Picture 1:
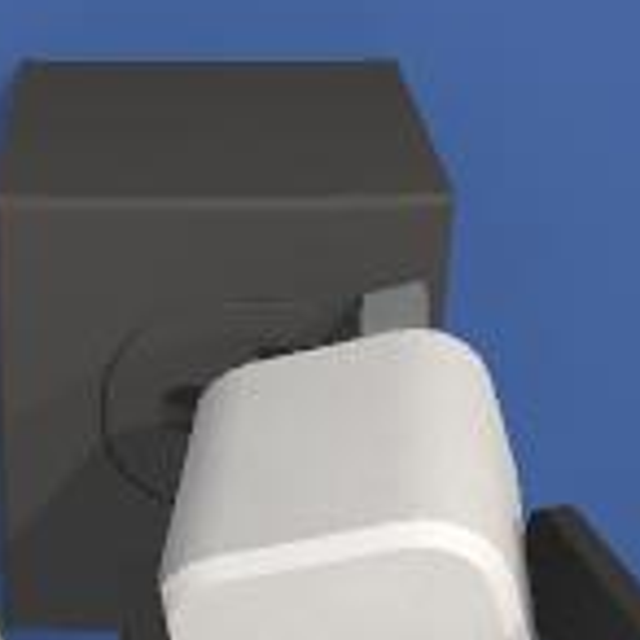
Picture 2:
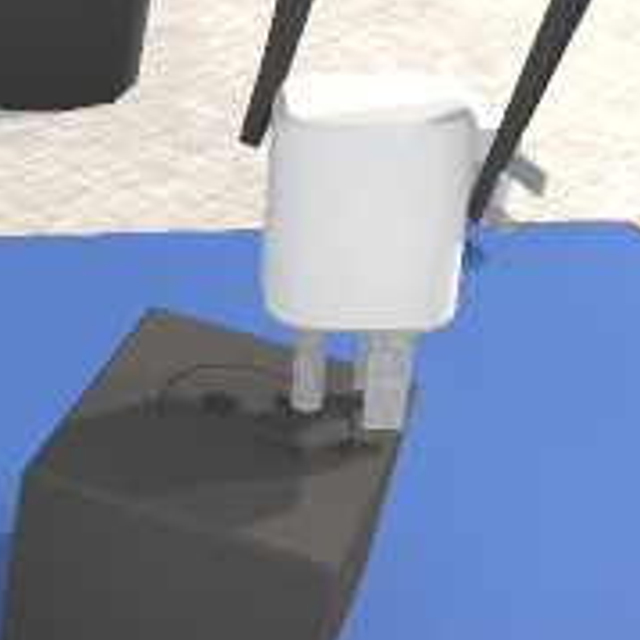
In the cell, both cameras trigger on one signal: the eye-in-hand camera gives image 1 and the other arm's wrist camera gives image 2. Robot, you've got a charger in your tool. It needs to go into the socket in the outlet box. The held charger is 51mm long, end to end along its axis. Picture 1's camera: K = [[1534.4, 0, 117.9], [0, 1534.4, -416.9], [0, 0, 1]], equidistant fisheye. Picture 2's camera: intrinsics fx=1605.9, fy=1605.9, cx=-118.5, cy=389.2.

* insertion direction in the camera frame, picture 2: [-0.06, 0.84, 0.53]
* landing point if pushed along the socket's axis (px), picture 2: x=342, y=413

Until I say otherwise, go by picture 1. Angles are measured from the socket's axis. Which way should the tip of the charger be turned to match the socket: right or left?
Left

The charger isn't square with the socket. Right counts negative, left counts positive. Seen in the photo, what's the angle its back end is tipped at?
8°
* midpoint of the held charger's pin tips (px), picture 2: x=344, y=407

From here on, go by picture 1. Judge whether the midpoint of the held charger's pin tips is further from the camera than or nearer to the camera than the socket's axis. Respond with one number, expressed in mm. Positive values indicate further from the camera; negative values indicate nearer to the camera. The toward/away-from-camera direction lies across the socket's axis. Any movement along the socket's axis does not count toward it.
-5.4

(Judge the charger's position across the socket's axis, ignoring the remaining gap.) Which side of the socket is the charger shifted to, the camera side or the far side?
The camera side, 5.4 mm.
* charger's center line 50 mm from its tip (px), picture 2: x=372, y=104
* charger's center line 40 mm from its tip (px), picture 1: x=351, y=587
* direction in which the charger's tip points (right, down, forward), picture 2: [0.05, 0.88, 0.47]
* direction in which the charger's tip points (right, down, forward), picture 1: [0.16, -0.03, 0.99]
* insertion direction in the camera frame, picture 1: [0.02, -0.04, 1.00]
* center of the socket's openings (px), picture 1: x=242, y=410
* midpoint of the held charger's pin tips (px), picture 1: x=362, y=353

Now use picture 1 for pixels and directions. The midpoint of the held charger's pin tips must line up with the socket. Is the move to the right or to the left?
left

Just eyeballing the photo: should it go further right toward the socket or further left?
It should go further left.
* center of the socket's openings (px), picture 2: x=256, y=413
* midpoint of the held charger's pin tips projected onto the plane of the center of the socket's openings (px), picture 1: x=360, y=348

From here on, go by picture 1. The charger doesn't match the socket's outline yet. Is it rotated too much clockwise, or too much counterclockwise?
It's rotated too much counterclockwise.
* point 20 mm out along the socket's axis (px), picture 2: x=280, y=303
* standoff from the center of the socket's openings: 1.1 mm
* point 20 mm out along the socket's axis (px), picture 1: x=253, y=520

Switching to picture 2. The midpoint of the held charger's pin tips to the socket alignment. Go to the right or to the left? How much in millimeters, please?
left, 13.0 mm
